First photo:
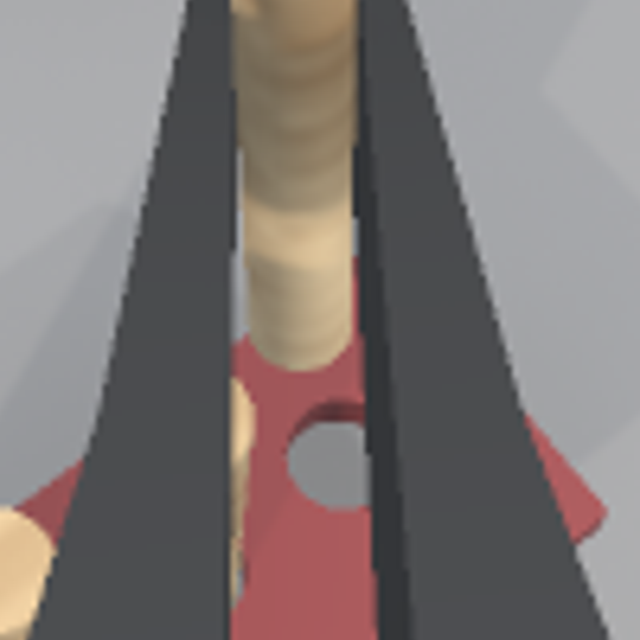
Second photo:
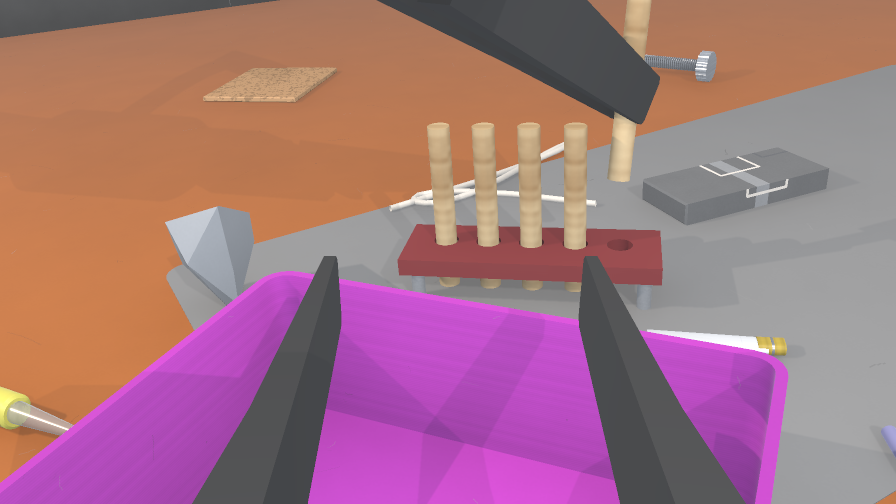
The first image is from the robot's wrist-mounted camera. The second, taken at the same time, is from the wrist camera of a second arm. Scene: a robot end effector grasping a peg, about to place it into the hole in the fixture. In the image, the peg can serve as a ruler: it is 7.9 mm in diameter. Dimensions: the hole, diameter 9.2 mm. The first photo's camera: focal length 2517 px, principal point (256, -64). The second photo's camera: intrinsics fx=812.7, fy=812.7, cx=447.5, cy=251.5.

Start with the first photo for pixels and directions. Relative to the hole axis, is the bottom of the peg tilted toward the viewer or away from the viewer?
toward
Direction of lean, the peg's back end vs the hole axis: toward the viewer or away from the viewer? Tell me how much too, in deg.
11 deg away
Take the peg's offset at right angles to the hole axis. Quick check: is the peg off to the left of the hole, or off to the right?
It's off to the left.
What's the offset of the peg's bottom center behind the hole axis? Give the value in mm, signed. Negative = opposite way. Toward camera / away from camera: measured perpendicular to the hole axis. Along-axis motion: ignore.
+2.8
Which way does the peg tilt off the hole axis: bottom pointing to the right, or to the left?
right
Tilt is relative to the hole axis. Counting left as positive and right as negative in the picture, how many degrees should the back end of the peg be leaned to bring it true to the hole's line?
-5°
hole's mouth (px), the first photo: (341, 454)
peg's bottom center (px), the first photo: (300, 324)
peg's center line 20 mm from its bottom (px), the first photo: (297, 179)
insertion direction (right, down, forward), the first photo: [-0.03, 0.45, 0.89]
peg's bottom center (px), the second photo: (618, 179)
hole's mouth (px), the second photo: (619, 244)
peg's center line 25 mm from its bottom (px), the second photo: (626, 108)
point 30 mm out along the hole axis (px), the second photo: (622, 166)
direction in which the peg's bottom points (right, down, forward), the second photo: [-0.05, 0.95, 0.30]
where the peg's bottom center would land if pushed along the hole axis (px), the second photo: (616, 237)
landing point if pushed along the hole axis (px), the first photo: (287, 410)
